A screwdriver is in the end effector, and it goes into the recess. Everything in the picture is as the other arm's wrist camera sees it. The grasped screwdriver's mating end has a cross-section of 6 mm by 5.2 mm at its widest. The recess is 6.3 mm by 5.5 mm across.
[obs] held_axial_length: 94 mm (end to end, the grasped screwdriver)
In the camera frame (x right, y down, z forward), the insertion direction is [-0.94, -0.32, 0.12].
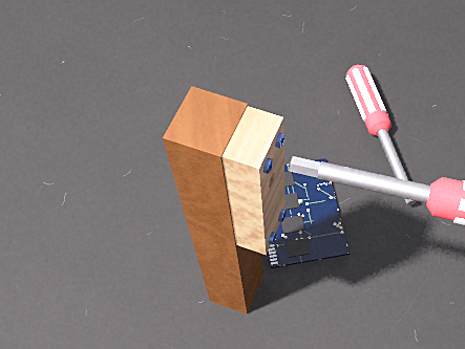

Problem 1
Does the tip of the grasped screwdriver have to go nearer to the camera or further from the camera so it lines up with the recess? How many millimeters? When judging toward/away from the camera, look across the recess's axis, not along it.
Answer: further, 4.4 mm
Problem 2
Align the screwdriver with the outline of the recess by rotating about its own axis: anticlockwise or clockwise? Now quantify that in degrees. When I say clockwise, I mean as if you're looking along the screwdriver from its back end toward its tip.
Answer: Hard to tell from this view: probably between 14° clockwise and 14° anticlockwise. A closer look or another angle would help.
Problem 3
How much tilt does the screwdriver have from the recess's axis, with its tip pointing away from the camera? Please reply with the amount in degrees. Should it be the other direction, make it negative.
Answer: -3
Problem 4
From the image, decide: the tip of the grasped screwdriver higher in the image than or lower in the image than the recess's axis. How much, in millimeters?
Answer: higher, 7.4 mm
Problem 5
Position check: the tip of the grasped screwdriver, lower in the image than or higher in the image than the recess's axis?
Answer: higher
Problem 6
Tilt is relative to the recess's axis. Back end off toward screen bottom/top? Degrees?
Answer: Toward screen top, 5°
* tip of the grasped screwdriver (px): (290, 163)
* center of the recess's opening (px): (271, 180)
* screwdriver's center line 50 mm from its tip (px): (436, 196)
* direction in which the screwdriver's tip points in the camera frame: [-0.97, -0.23, 0.08]
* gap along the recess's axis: 5.6 mm
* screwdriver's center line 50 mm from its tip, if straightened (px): (432, 209)
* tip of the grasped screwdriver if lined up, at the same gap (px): (286, 185)
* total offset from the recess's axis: 8.6 mm
